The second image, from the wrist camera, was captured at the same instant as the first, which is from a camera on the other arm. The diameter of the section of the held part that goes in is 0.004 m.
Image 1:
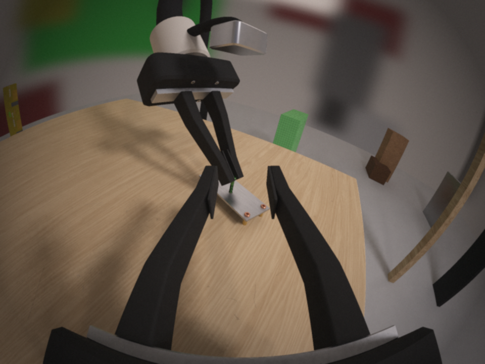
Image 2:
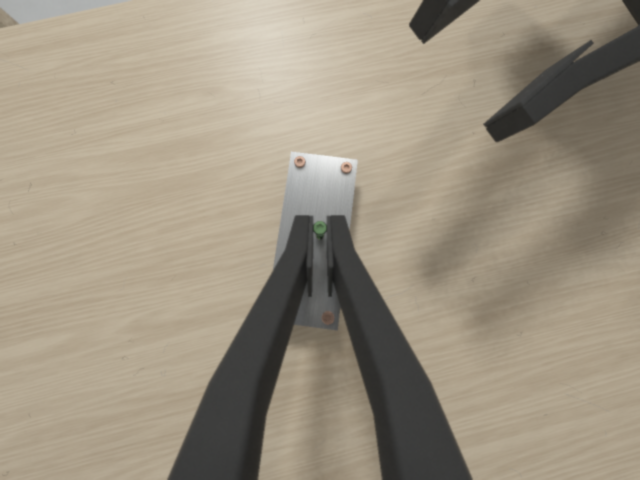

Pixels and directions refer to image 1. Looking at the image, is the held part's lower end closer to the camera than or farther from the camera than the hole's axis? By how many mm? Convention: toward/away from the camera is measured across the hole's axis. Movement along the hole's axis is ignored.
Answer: 0 mm
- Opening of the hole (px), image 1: (230, 192)
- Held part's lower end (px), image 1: (230, 191)
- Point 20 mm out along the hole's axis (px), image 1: (233, 177)
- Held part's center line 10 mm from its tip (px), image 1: (231, 184)
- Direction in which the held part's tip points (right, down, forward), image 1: [-0.20, 0.82, 0.54]
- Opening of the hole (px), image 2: (319, 235)
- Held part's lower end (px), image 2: (320, 235)
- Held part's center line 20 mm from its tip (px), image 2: (320, 227)
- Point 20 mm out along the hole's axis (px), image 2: (319, 227)
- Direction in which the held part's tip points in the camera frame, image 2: [0.00, 0.16, 0.99]
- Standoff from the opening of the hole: 0 mm
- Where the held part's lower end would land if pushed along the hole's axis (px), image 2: (320, 235)
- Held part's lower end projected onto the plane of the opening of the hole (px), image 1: (230, 192)
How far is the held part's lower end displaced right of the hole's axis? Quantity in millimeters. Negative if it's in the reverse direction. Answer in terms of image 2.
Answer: 0
